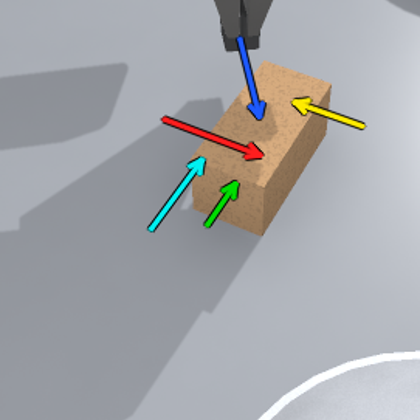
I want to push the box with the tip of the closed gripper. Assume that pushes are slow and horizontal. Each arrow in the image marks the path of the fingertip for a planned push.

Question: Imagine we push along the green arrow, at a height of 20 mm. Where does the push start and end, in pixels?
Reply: From (207, 224) to (235, 183)

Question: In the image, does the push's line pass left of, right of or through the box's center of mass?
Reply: Through it

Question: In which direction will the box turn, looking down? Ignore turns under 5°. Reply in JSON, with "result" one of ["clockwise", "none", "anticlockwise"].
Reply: {"result": "none"}
